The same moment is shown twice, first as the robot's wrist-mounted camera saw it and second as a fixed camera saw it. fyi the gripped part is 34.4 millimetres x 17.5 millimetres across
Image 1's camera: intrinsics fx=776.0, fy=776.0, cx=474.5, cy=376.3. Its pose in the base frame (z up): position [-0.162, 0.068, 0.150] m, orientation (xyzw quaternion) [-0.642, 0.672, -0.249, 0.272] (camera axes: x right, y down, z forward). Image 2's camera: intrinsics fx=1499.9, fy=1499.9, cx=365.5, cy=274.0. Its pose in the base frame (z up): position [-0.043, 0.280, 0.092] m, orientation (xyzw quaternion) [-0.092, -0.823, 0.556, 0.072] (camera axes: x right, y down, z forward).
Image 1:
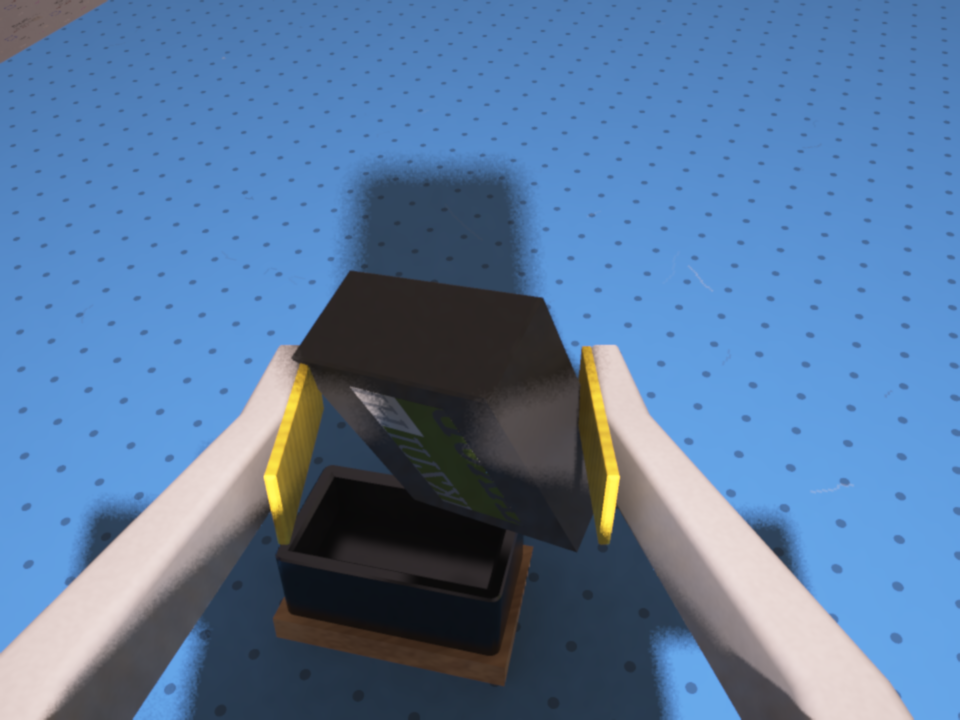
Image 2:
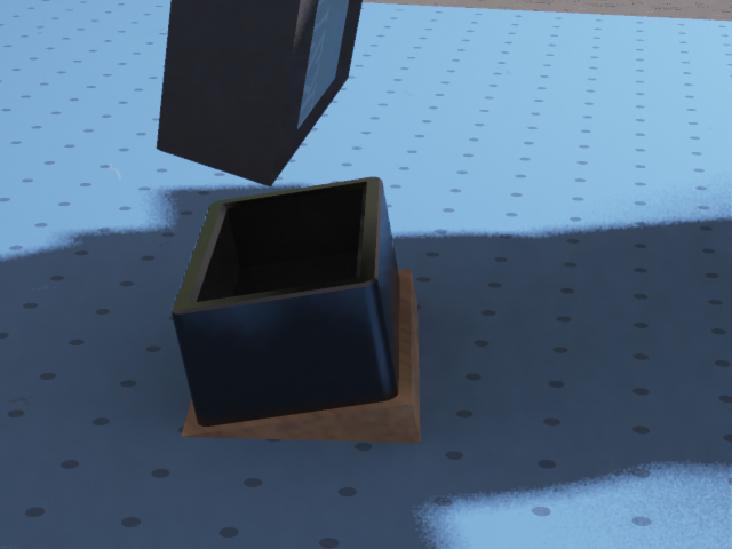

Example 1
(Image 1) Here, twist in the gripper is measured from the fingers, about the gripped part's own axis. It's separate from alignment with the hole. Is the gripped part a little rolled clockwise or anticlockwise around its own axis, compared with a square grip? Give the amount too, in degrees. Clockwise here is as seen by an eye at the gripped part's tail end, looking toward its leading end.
clockwise, 27°
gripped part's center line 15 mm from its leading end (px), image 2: [269, 26]
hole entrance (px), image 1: [404, 525]
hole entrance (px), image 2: [284, 237]
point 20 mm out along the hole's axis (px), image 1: [398, 449]
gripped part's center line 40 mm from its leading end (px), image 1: [427, 355]
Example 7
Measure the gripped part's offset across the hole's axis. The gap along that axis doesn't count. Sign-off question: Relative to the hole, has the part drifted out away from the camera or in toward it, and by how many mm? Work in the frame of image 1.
In toward the camera, 2.3 mm
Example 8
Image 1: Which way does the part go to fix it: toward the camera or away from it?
Away from the camera, 2.3 mm.
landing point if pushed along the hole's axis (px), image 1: [509, 531]
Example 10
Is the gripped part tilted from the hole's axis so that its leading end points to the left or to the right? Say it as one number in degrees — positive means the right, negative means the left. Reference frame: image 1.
20
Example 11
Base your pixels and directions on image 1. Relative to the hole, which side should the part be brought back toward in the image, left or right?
Left
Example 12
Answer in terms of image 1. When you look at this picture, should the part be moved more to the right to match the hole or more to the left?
left
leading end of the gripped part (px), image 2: [257, 114]
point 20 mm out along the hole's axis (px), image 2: [257, 100]
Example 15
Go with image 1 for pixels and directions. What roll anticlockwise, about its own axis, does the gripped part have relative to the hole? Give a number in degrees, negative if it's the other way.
-17
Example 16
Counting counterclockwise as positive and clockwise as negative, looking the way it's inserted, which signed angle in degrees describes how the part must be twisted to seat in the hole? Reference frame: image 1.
17°
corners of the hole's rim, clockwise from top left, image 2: [226, 204], [362, 183], [354, 276], [193, 300]
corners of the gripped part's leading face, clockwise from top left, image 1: [456, 427], [611, 467], [576, 550], [418, 499]
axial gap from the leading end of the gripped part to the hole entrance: 12.8 mm
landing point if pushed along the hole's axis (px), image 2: [273, 194]
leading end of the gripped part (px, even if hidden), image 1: [511, 483]
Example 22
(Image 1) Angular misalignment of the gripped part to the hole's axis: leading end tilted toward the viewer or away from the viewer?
away
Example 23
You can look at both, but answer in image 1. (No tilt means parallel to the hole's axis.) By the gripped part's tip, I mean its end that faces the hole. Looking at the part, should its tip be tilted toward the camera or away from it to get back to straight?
toward
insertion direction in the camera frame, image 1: [0.00, 0.80, 0.59]
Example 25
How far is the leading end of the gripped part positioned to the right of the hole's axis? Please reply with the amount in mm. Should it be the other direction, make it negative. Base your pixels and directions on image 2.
-0.4
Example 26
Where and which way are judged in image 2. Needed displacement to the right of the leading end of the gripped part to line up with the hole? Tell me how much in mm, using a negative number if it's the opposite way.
0.4
